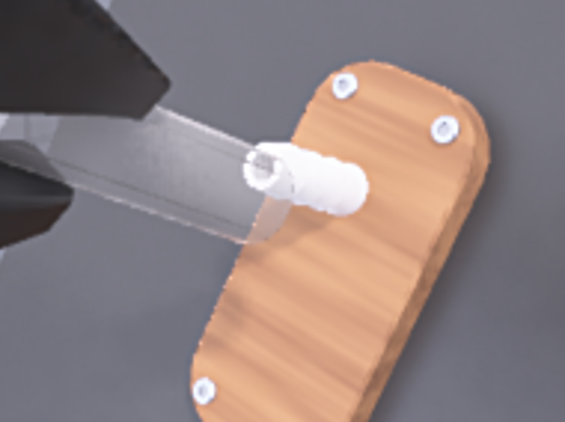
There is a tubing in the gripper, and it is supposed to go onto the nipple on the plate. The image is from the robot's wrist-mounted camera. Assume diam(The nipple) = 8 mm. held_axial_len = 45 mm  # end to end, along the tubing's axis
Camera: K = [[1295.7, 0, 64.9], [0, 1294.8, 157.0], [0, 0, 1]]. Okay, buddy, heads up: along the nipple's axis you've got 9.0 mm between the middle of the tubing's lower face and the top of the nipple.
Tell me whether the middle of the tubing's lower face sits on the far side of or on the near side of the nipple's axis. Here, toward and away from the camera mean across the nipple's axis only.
Near side

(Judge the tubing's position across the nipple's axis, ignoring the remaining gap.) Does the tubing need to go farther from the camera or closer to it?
Farther from the camera, by 7 mm.

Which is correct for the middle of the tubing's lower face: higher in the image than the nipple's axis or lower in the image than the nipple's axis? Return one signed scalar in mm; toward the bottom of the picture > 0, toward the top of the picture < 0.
4

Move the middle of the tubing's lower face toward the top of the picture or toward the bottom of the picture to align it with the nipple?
Up

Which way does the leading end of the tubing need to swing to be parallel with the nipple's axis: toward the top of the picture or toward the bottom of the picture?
Up

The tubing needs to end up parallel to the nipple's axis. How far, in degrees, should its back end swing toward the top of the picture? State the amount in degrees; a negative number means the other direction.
-4

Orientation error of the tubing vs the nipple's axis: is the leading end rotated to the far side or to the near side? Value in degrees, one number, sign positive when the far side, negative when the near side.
-9

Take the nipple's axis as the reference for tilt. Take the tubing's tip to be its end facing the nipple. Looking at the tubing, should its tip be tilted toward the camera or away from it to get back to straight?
away
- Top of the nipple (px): (263, 166)
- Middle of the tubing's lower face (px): (258, 199)
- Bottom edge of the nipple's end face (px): (257, 187)
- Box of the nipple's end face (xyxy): [244, 143, 282, 188]
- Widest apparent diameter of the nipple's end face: 45 px
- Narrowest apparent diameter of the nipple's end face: 37 px
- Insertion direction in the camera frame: [0.67, 0.17, 0.72]
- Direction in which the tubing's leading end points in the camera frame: [0.75, 0.27, 0.61]
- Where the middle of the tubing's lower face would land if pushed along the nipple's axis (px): (295, 208)
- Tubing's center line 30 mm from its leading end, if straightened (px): (109, 160)
